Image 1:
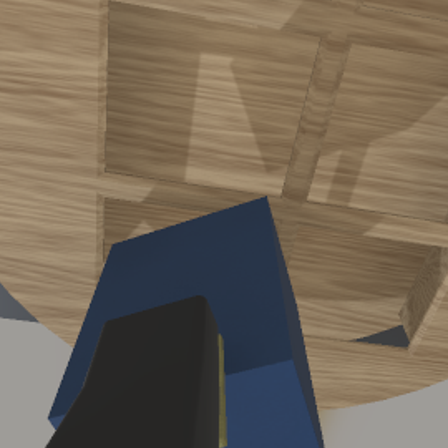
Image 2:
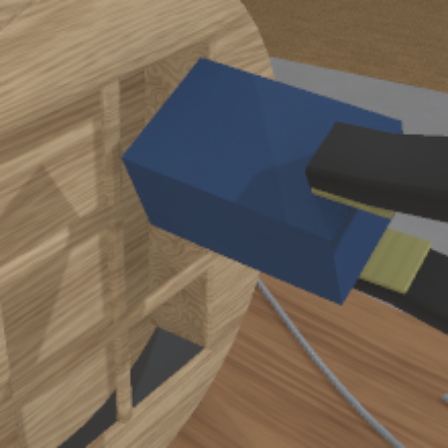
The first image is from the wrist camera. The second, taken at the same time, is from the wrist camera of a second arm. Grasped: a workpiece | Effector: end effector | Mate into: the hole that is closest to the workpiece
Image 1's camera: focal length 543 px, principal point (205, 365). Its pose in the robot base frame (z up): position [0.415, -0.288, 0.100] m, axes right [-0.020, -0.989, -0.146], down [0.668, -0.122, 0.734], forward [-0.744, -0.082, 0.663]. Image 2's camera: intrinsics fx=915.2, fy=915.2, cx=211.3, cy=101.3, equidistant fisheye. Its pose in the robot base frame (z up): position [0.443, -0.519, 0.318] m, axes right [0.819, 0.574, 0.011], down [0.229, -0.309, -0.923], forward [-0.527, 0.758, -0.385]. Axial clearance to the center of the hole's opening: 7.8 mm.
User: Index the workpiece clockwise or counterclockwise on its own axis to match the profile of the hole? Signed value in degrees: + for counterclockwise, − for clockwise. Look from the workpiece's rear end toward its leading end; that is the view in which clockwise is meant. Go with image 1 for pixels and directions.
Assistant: -27

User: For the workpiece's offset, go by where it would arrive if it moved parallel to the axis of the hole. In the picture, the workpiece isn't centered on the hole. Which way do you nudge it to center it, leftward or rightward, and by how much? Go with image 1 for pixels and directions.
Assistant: Leftward, 8 mm

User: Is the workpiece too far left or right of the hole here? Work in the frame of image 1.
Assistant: right

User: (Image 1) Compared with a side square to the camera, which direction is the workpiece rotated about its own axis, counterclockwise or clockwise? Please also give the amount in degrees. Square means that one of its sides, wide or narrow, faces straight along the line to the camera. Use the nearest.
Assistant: counterclockwise, 21 deg

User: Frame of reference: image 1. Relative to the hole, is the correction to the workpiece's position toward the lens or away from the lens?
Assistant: Away from the lens

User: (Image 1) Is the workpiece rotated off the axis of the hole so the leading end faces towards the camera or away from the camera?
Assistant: away

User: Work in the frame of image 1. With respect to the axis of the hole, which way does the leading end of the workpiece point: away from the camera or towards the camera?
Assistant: away
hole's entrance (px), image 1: (182, 271)
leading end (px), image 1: (207, 275)
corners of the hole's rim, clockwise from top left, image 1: (103, 199), (275, 224), (247, 331), (101, 312)
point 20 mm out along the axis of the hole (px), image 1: (178, 308)
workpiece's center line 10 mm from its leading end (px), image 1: (206, 293)
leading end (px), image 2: (175, 141)
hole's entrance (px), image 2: (170, 116)
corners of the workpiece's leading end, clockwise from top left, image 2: (200, 57), (221, 127), (150, 224), (120, 157)
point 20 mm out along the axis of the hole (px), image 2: (218, 130)
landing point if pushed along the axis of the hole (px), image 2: (156, 135)
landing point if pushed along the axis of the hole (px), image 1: (208, 262)

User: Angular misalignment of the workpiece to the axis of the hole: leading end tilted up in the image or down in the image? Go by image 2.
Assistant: up
